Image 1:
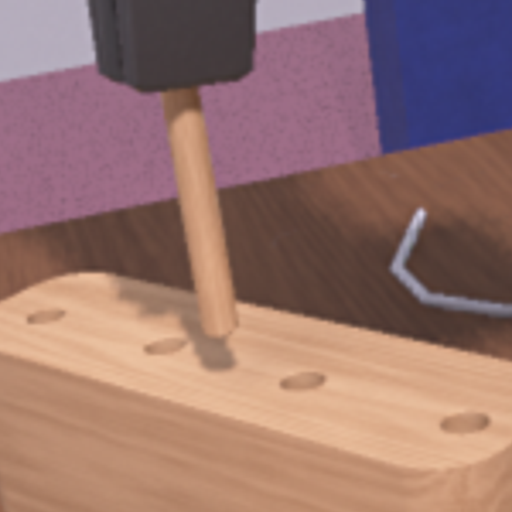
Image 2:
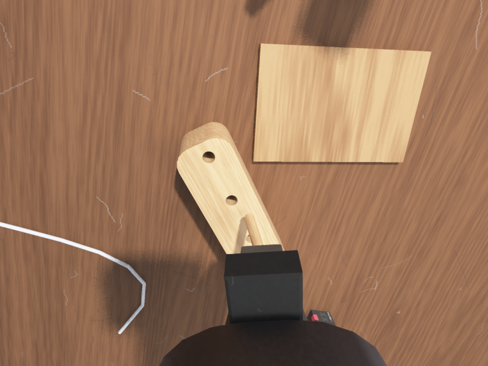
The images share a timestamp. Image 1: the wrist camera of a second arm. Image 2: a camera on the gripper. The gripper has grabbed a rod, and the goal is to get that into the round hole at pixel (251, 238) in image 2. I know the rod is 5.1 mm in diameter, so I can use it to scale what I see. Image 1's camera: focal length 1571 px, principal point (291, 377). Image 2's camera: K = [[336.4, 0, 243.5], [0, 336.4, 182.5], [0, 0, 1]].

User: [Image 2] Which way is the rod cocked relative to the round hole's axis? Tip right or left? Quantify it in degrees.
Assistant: left, 2°

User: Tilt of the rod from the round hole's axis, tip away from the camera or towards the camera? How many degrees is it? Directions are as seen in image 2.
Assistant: away, 2°

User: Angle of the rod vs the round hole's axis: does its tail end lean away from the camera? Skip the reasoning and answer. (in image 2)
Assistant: no

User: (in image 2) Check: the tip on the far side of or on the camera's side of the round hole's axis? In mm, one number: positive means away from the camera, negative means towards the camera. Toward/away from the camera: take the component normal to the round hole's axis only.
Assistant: -19.6
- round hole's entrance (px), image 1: (164, 345)
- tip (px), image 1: (221, 329)
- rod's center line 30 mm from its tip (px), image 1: (185, 123)
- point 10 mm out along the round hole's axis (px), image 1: (153, 284)
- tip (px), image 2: (249, 217)
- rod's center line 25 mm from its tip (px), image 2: (256, 242)
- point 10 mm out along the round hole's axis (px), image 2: (254, 249)
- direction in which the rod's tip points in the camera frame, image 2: [-0.13, -0.37, 0.92]
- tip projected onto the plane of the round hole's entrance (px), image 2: (247, 209)
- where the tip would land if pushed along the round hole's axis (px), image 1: (230, 384)

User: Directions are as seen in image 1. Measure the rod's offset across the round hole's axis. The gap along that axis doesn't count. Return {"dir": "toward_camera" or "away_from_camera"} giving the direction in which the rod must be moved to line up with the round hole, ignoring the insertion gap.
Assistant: {"dir": "away_from_camera"}

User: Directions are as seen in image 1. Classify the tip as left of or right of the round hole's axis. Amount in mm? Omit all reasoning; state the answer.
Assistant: right, 8.4 mm

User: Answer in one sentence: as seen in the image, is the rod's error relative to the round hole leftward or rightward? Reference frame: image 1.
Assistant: Its error is rightward.
